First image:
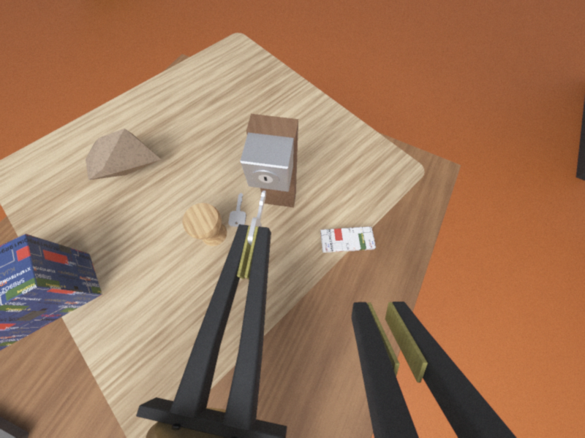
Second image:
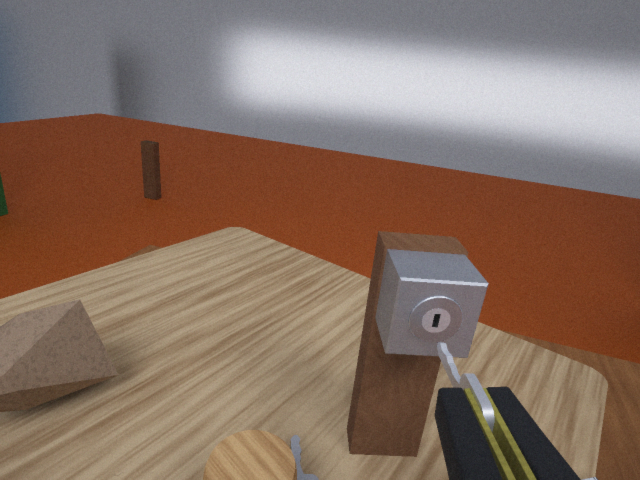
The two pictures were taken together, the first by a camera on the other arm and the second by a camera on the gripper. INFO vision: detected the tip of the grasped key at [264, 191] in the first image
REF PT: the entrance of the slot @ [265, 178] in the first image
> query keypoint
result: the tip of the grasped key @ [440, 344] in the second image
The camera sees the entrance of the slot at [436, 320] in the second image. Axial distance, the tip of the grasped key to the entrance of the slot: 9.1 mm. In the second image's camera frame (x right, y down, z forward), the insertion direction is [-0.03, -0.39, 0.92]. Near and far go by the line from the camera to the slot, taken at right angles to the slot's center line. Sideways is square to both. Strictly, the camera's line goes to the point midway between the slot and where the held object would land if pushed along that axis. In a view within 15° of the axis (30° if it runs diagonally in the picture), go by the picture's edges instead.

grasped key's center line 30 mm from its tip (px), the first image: [257, 223]
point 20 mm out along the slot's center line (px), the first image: [260, 199]
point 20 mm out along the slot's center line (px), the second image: [450, 349]
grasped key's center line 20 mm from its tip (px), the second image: [455, 377]
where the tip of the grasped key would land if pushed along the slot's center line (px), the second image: [433, 331]
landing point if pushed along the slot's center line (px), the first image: [266, 182]

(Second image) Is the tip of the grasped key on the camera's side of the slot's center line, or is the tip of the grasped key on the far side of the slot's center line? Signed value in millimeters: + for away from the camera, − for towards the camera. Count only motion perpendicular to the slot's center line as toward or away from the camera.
4.8

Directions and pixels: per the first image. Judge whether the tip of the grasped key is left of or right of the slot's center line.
right

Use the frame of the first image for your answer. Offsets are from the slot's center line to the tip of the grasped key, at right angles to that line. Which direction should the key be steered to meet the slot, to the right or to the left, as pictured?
It should be steered to the left.
